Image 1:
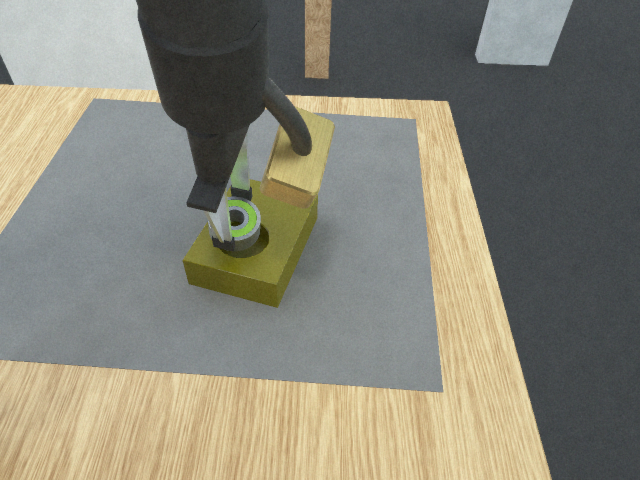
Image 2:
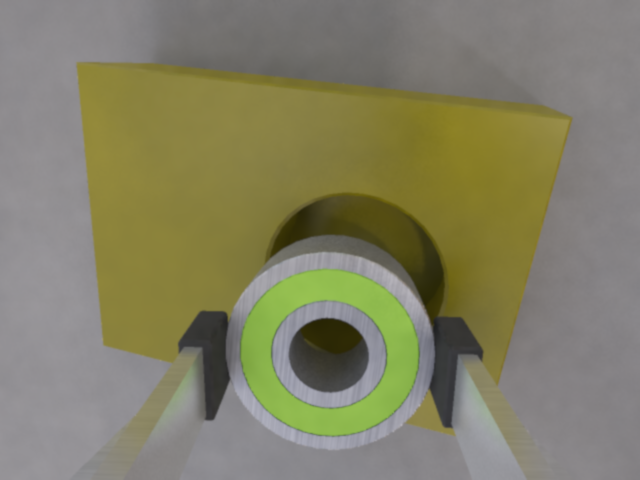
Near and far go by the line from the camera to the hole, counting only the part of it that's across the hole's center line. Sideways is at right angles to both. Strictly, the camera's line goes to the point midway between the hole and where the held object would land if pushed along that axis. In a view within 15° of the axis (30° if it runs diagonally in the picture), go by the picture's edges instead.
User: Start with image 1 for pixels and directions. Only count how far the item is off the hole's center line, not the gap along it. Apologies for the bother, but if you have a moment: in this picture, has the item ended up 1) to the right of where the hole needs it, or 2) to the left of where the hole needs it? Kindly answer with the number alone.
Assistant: 2
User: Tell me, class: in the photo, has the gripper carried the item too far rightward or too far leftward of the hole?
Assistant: It has carried it too far leftward.
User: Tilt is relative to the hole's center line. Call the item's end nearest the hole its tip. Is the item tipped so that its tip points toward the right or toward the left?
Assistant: Its tip points toward the left.
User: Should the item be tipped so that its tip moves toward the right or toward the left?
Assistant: Its tip should move toward the right.
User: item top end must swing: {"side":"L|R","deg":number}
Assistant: {"side":"L","deg":4}
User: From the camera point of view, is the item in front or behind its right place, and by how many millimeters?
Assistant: Behind, 7 mm
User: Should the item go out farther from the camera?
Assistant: No
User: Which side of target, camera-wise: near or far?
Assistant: Far.
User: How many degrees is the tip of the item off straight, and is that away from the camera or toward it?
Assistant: 13°, away from the camera
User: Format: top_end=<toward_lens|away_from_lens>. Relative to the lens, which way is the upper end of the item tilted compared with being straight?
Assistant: top_end=toward_lens
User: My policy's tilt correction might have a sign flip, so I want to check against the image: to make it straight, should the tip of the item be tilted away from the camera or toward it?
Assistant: The tip should be tilted toward the camera.
